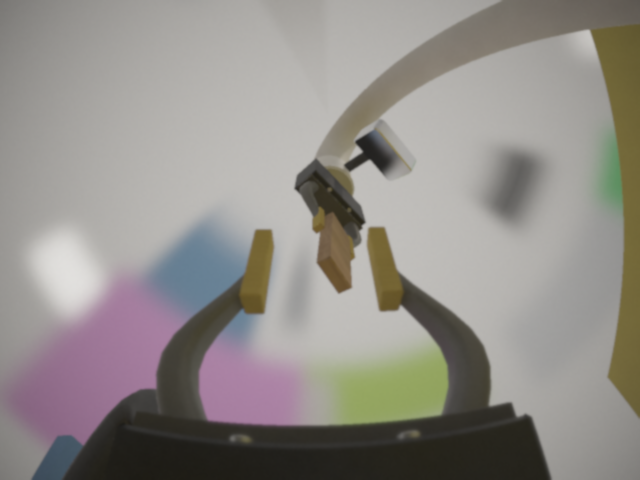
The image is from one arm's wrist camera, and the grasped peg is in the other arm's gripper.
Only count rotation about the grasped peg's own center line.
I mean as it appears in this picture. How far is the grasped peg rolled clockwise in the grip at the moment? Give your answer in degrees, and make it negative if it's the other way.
+12

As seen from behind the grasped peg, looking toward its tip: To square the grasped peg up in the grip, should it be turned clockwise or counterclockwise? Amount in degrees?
12° clockwise
